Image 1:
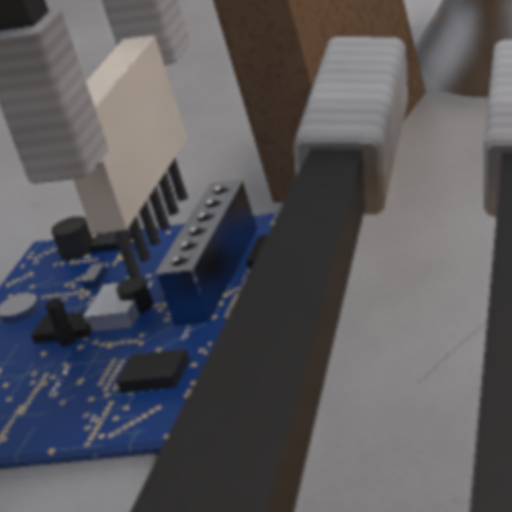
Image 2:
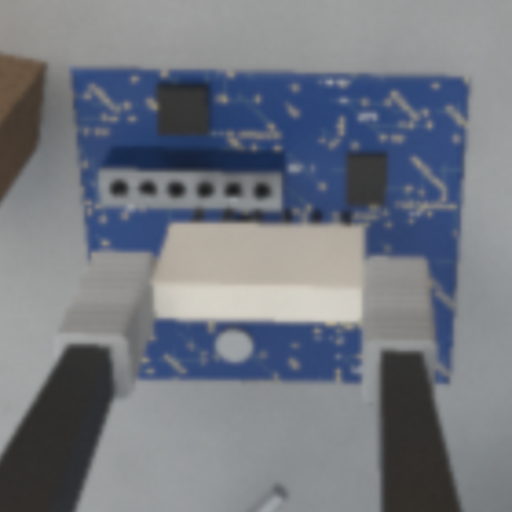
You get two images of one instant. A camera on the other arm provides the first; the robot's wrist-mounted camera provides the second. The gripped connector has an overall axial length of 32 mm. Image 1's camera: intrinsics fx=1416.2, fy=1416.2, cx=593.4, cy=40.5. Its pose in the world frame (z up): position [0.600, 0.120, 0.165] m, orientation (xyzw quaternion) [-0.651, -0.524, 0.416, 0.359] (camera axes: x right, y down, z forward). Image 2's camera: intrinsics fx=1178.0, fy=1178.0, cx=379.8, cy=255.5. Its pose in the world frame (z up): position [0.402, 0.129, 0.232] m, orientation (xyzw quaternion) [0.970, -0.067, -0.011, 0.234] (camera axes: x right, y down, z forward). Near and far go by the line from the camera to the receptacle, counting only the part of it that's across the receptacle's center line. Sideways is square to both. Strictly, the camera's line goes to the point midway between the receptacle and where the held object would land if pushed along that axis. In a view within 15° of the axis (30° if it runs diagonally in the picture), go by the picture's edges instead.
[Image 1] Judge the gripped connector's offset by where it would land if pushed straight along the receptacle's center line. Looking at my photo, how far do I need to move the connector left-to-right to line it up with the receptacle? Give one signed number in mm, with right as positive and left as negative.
+8 mm

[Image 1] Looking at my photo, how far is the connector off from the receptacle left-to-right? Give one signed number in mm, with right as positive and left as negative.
-8 mm

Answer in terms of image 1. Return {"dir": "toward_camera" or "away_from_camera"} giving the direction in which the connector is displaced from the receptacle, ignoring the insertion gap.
{"dir": "toward_camera"}

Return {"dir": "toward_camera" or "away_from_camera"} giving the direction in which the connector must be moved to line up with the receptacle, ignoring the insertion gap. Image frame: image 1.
{"dir": "away_from_camera"}
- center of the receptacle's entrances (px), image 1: (201, 223)
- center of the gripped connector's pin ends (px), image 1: (160, 235)
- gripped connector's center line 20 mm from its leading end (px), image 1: (126, 136)
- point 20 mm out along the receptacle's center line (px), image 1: (171, 131)
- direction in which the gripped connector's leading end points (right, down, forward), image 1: [0.17, 0.90, 0.40]
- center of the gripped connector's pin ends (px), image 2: (272, 213)
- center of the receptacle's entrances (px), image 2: (190, 190)
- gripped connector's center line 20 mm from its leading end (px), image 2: (264, 266)
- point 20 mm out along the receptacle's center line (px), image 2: (174, 240)
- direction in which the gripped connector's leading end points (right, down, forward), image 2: [-0.01, -0.46, 0.89]
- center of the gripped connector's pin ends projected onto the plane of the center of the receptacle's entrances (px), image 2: (275, 196)
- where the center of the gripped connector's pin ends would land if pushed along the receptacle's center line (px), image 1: (171, 268)

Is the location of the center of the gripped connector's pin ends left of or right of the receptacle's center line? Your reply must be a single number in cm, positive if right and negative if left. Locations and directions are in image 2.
1.5
